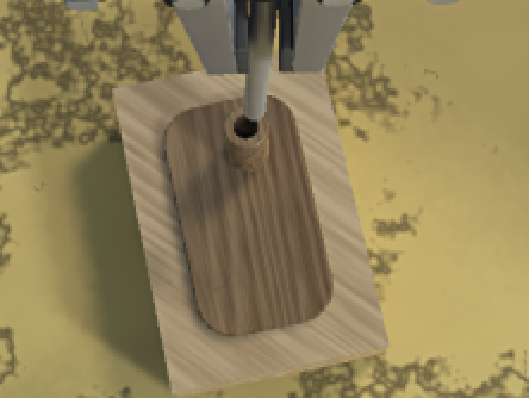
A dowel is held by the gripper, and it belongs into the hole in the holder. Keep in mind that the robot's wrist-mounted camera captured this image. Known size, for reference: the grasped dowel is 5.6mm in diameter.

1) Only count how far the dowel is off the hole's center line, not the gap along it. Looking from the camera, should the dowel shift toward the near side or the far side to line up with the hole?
Far side
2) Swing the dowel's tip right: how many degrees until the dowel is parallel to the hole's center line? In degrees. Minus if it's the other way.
+4
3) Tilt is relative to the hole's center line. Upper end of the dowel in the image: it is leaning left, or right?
right
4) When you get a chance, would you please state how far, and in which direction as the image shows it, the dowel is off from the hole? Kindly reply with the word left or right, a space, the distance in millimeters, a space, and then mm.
right 2.6 mm
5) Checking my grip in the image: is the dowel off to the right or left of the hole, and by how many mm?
Right, 2.6 mm
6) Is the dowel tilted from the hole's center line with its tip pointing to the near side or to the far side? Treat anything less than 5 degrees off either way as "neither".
neither
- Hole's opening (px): [245, 126]
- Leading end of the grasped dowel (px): [254, 110]
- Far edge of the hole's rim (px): [244, 114]
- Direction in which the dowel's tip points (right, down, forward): [-0.05, 0.19, 0.98]
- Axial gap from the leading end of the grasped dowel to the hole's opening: 15.6 mm
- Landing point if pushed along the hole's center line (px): [255, 131]
